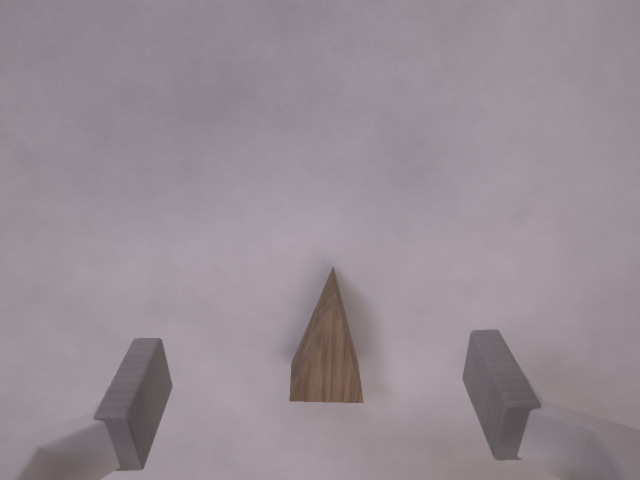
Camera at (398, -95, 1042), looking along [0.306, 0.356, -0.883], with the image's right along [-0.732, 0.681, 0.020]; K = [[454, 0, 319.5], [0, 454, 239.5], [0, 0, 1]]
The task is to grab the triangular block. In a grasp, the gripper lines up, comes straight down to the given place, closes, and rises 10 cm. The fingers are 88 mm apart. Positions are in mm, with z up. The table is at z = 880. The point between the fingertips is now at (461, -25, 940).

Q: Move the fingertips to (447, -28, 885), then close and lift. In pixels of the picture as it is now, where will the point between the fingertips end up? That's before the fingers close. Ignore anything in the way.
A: (335, 235)

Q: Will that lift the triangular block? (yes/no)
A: no
